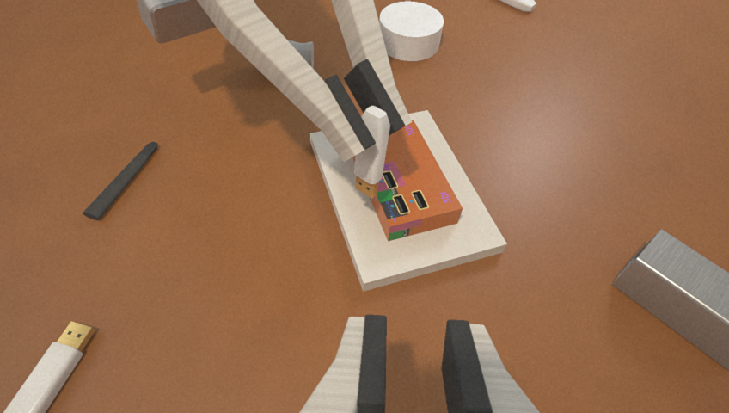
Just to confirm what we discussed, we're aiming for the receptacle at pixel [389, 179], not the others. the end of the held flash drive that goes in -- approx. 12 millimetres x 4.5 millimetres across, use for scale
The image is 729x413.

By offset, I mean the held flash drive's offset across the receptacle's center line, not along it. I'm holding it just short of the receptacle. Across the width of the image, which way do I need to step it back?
To the right.
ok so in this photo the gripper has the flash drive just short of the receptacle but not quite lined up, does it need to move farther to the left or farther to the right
farther to the right
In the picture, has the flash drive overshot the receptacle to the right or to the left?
It has overshot to the left.
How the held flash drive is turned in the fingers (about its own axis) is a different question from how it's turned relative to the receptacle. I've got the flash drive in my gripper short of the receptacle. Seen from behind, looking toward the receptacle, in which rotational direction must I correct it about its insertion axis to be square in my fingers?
Clockwise
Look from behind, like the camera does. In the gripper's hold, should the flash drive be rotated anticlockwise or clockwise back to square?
It should be rotated clockwise by 11 degrees.
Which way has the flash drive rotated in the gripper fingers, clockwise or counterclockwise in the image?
Counterclockwise
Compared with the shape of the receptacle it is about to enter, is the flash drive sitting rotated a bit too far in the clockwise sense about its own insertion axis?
No
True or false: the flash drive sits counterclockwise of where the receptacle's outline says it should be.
True.
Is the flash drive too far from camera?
No
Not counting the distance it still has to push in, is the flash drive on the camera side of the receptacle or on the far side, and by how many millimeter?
On the camera side, 22.2 mm.
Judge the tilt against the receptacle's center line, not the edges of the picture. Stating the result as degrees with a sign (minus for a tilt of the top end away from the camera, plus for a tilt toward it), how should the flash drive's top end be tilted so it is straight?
+6°
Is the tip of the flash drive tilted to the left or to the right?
The tip is tilted to the left.
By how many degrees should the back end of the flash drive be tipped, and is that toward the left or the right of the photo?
2°, toward the left.
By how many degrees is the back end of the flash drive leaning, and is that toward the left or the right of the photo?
2°, toward the right.
